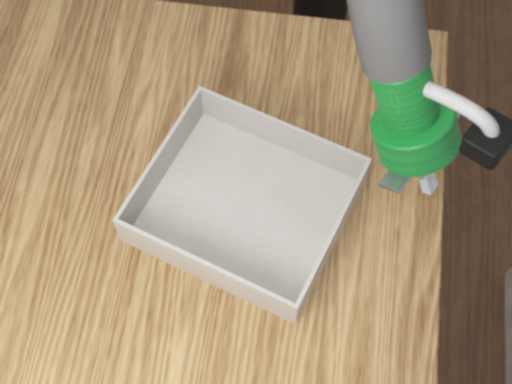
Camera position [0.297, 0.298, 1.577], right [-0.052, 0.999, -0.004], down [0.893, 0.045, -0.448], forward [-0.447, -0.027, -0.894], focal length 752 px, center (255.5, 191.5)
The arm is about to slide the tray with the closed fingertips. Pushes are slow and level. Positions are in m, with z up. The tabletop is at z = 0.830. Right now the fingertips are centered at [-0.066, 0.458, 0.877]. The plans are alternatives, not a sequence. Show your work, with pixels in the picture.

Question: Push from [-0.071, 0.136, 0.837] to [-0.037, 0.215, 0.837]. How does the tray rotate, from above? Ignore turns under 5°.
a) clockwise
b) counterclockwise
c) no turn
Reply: Center of mass: [245, 203]
Path: [129, 187] to [198, 219]
Looking along the push, its line passes 0.035 m right of the center of mass.
Pushing on the right turns it counterclockwise.
Answer: b

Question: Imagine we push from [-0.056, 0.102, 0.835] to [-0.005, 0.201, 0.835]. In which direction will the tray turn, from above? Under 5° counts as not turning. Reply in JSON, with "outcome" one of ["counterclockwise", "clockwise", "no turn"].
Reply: Center of mass: [245, 203]
Path: [97, 199] to [183, 246]
Looking along the push, its line passes 0.072 m right of the center of mass.
Pushing on the right turns it counterclockwise.
Answer: {"outcome": "counterclockwise"}

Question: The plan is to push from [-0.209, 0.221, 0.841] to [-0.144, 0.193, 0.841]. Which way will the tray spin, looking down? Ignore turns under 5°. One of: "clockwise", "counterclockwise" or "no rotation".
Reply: Center of mass: [245, 203]
Path: [215, 85] to [186, 131]
Looking along the push, its line passes 0.103 m right of the center of mass.
Pushing on the right turns it counterclockwise.
Answer: counterclockwise
